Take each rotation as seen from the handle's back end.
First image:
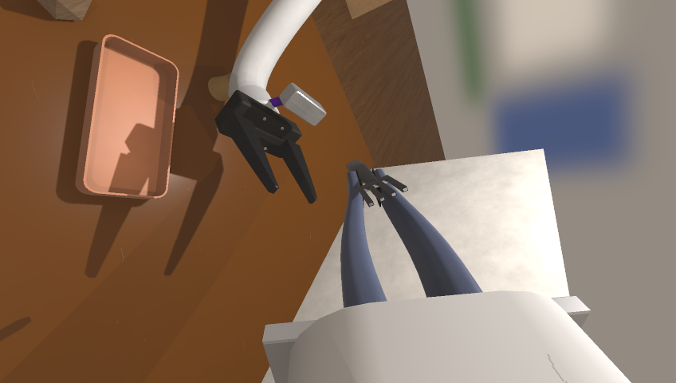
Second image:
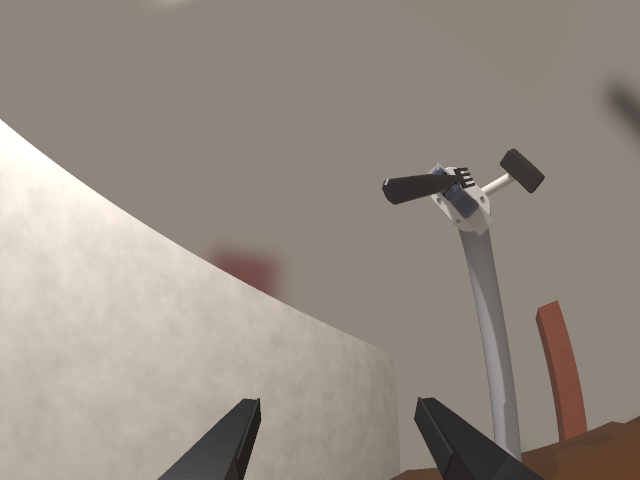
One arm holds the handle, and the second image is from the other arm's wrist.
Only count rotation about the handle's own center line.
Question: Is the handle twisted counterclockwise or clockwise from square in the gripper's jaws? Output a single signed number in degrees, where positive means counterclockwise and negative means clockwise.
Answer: 19
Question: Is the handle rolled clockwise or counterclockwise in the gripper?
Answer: counterclockwise
